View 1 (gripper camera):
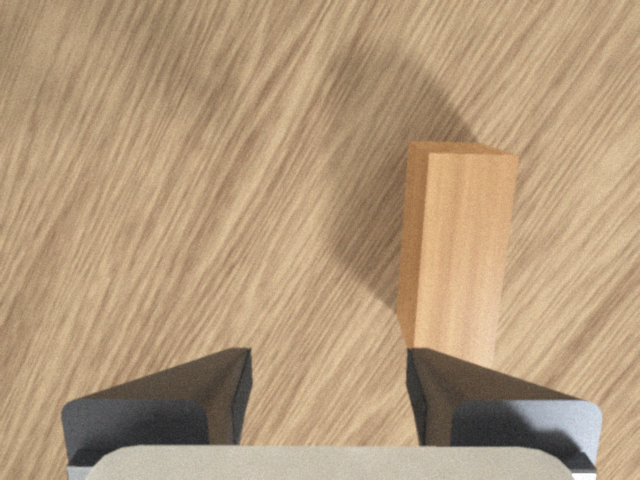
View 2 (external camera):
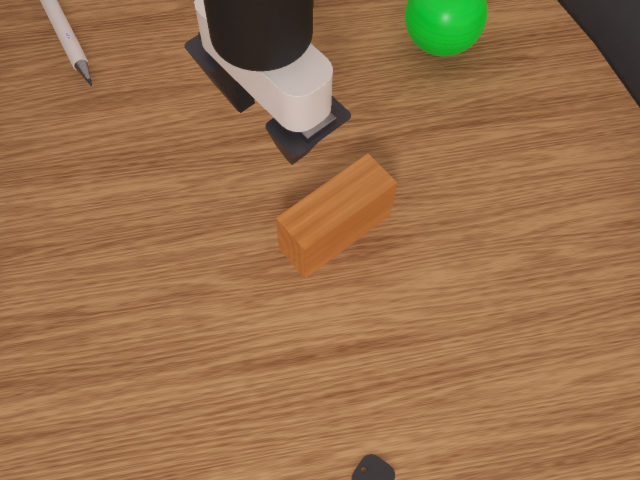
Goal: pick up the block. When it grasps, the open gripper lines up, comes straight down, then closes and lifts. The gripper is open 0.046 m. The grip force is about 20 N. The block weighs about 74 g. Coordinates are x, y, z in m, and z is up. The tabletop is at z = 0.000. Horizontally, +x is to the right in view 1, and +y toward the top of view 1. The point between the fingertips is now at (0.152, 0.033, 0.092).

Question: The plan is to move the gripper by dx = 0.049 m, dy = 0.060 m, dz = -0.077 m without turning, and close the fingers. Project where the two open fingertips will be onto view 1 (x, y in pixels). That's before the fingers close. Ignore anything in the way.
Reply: (391, 141) and (504, 140)

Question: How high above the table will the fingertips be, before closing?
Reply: 0.015 m

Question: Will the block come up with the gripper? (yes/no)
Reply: yes

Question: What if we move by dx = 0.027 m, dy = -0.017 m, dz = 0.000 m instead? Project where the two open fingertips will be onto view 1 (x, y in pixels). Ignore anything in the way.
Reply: (340, 414) and (491, 415)

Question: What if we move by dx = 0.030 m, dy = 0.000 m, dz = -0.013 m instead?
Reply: (351, 346) and (495, 347)

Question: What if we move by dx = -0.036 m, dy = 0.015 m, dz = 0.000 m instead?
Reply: (126, 319) and (283, 319)
